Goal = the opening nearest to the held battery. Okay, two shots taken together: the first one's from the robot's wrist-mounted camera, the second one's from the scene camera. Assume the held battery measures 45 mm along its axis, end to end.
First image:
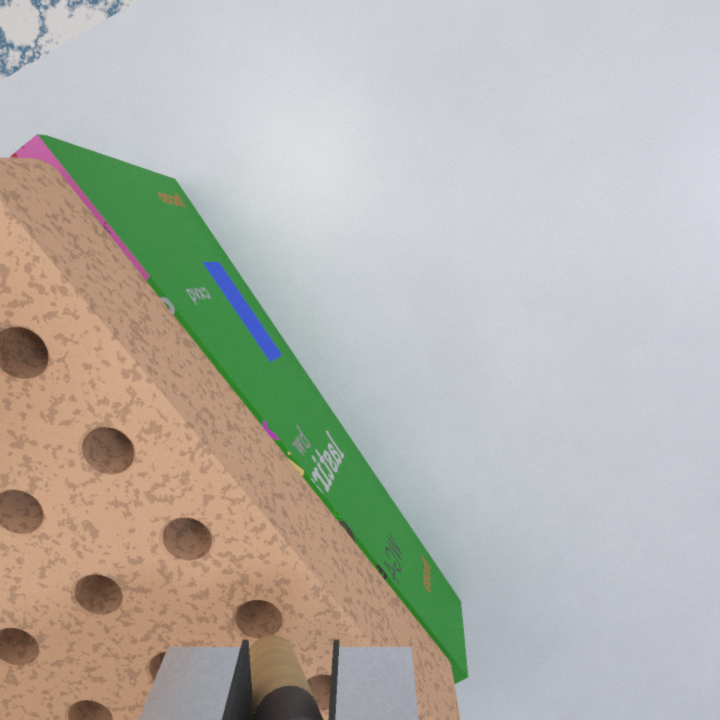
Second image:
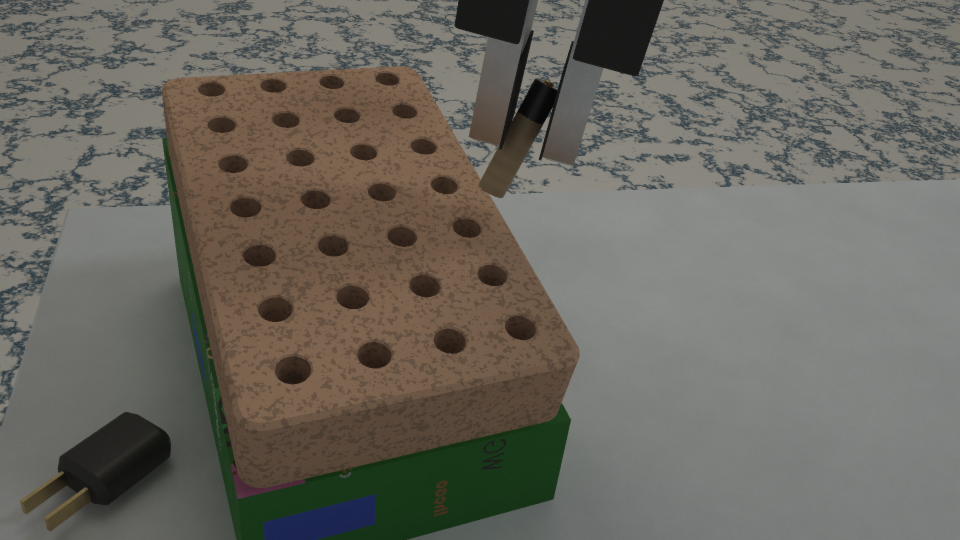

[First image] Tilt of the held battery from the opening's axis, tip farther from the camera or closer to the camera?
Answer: farther
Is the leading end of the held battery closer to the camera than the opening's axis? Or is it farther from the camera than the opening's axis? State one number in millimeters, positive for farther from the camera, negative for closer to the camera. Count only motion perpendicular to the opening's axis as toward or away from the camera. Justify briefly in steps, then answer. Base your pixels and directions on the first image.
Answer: The first image: tip at [270, 662], opening at [258, 621]
The second image: tip at [490, 191], opening at [467, 227]
Let g be the gap along the axis, d the offset away from the first image's camera, and s the offset to the right in the first image
s ≈ 4.3 mm
In the first image it looks 7.0 mm out along the axis: 0.67 g + 0.74 d - 0.02 s = 7.0
In the second image it looks 14.6 mm out along the axis: 0.76 g - 0.62 d - 0.2 s = 14.6
Solving: g = 16.2 mm, d = -5.1 mm
Answer: -5.1
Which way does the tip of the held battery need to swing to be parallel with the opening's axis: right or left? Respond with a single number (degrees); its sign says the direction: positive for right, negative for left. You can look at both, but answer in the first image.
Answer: 7
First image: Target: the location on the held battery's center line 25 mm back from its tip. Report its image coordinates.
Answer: [282, 708]
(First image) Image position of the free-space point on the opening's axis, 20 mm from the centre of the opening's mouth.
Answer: [241, 693]
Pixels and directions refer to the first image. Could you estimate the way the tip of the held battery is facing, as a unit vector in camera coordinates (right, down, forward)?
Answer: [-0.23, 0.18, 0.96]
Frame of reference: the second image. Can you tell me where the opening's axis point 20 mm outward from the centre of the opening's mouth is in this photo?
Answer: [475, 186]
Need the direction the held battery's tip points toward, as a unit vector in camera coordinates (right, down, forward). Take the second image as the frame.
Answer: [-0.47, 0.84, 0.27]
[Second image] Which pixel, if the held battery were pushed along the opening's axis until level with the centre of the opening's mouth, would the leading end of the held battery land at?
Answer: [482, 224]
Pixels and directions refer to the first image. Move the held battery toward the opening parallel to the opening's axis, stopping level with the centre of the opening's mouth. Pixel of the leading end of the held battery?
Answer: [280, 607]
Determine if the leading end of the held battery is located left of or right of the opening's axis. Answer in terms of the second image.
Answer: right
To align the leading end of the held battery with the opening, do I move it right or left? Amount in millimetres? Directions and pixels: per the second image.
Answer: left, 5.6 mm
